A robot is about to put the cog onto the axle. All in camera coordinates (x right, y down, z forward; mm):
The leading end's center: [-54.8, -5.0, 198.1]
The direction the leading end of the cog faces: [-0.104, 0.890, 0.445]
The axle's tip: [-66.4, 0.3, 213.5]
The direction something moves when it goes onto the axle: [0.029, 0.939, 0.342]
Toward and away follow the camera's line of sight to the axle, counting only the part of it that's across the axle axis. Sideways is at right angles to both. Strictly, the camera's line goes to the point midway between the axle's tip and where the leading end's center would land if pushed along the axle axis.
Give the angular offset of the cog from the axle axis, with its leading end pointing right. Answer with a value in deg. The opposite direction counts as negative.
-5

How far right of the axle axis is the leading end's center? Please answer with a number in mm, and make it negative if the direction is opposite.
7.4

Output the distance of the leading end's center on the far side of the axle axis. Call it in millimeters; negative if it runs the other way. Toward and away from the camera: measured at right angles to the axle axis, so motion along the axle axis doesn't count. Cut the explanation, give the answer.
-15.7

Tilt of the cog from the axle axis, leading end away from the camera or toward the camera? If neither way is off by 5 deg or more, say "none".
Away
